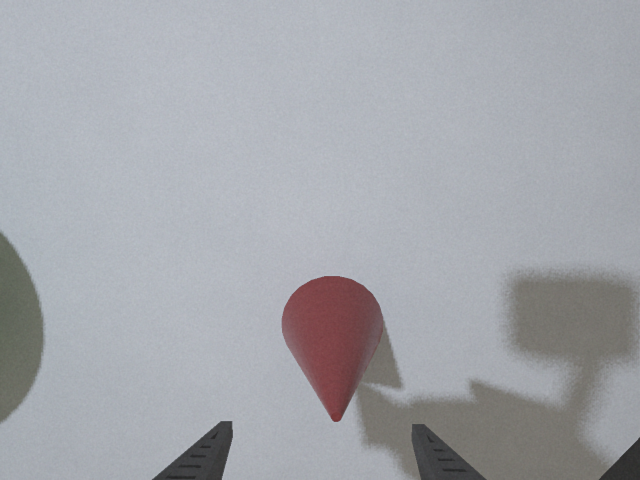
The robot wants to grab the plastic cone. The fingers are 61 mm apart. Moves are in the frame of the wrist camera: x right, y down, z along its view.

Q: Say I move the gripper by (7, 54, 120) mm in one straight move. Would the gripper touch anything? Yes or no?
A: No

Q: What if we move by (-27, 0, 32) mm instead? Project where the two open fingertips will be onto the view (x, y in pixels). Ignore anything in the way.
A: (183, 394) and (329, 396)

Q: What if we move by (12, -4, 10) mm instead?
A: (272, 406) and (439, 409)

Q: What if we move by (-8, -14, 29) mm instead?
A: (228, 364) and (377, 366)
